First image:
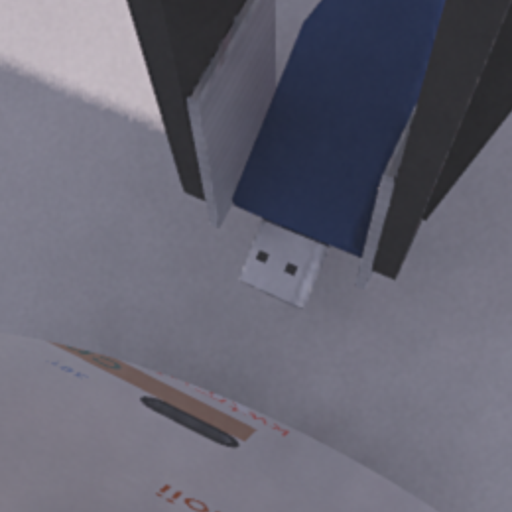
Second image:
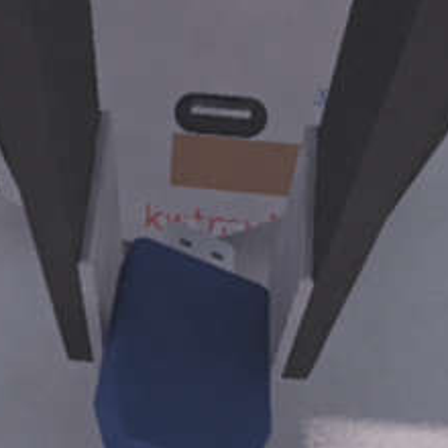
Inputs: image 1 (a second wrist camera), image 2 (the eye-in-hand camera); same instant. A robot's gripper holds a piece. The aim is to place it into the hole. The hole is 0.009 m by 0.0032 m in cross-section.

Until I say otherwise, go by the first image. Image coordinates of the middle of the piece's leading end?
[270, 294]
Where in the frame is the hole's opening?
[189, 421]
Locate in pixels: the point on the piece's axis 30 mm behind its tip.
[385, 15]
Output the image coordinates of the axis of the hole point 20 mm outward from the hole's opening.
[277, 229]
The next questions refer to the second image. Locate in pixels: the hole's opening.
[220, 115]
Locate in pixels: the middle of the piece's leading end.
[198, 240]
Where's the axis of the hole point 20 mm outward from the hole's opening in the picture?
[205, 212]
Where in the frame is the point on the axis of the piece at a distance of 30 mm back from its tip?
[180, 446]
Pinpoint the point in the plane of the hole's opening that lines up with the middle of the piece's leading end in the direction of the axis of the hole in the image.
[208, 175]
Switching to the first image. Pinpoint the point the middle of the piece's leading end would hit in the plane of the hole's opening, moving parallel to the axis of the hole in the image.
[215, 413]
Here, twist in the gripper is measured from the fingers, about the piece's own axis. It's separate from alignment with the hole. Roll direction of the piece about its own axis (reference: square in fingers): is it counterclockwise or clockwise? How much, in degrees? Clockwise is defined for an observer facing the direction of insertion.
clockwise, 21°
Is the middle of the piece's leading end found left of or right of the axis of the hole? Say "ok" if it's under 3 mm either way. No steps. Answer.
ok
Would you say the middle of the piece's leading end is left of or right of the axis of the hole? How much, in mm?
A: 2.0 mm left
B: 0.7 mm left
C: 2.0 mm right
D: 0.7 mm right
C
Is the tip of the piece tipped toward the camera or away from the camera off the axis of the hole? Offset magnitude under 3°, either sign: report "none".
none
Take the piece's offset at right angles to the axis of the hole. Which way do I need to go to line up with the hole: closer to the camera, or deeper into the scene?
Closer to the camera.
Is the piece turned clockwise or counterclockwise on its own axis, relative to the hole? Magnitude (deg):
clockwise, 21°
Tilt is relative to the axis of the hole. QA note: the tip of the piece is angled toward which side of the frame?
Right
